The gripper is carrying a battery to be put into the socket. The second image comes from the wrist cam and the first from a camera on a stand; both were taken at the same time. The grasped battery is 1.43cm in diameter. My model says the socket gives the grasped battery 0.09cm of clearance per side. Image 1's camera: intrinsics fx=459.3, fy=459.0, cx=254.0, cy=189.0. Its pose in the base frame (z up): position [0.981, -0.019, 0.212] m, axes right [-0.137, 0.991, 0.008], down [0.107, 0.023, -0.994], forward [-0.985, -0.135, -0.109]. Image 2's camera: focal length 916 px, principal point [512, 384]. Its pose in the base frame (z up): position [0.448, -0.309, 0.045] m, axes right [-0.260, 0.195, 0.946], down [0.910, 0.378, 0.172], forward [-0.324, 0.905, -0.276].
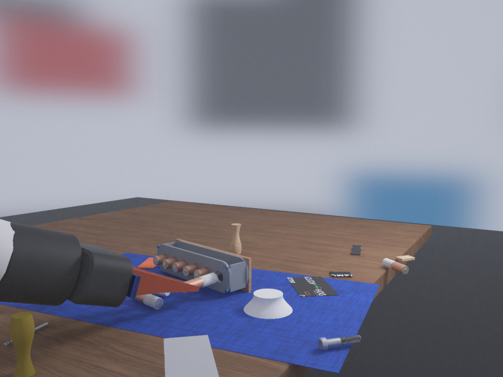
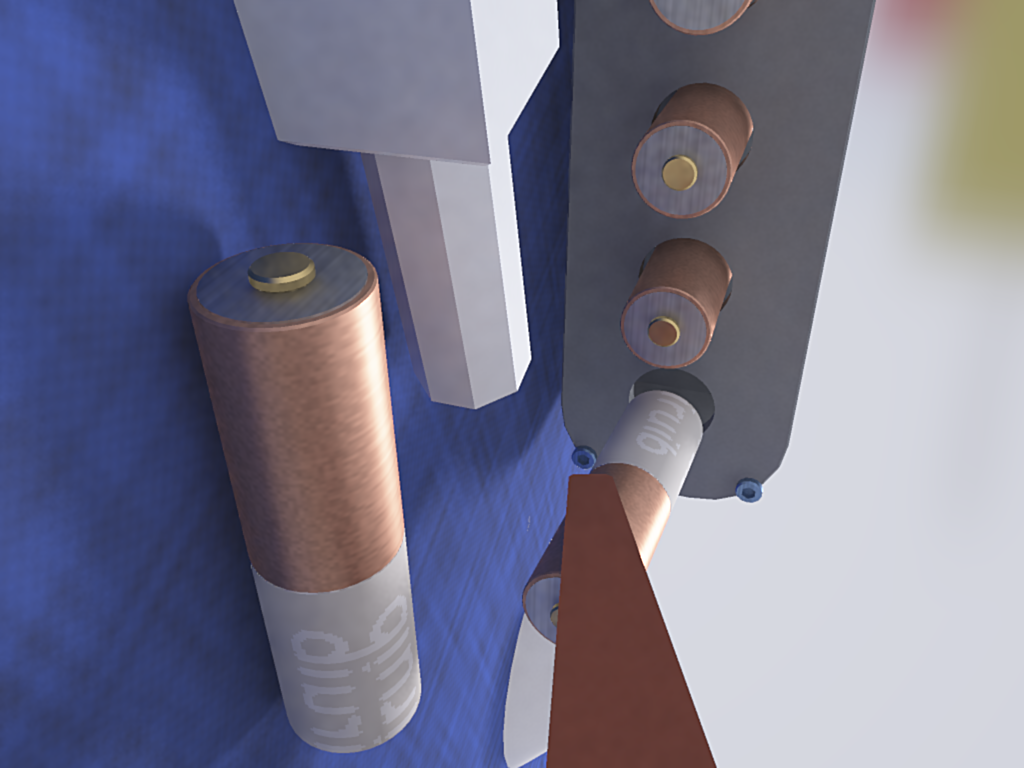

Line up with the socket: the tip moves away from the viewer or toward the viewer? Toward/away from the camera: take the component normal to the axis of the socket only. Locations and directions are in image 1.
Toward

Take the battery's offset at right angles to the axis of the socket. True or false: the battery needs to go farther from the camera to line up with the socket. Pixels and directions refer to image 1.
False

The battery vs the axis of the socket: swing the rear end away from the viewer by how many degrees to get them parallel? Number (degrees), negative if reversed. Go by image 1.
-2

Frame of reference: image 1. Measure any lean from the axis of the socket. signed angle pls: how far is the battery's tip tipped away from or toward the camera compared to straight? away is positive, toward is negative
-2°

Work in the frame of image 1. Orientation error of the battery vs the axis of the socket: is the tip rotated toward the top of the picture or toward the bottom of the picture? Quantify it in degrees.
3° up

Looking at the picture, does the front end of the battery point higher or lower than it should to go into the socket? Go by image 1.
higher
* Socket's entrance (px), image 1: [219, 276]
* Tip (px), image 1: [214, 277]
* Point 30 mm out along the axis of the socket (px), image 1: [201, 281]
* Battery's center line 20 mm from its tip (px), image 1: [202, 281]
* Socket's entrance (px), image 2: [671, 405]
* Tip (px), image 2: [663, 424]
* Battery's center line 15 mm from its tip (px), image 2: [640, 471]
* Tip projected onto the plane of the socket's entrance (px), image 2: [671, 400]
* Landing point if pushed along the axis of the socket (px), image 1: [218, 276]
